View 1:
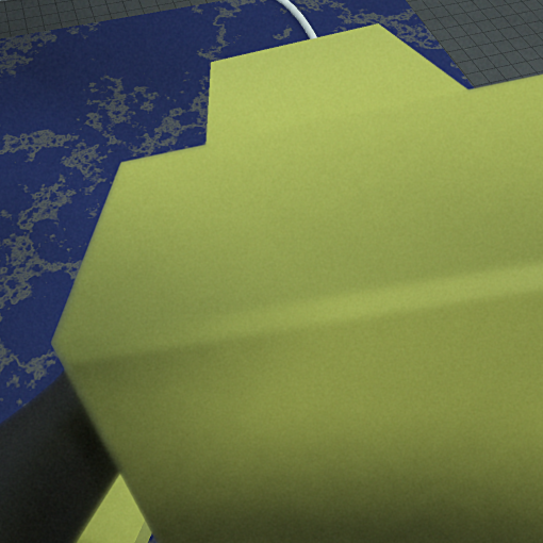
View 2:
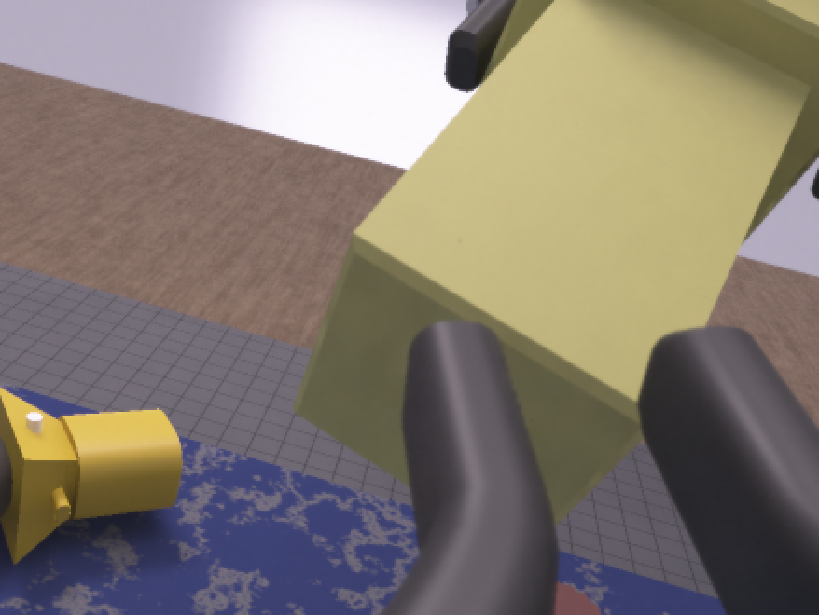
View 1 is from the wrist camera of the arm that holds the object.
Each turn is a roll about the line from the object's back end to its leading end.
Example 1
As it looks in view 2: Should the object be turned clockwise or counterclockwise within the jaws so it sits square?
counterclockwise
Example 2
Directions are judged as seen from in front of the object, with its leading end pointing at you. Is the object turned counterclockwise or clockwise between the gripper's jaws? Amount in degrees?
clockwise, 13°
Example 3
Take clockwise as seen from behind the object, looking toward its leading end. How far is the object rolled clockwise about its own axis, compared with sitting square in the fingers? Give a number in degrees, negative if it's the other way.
-13
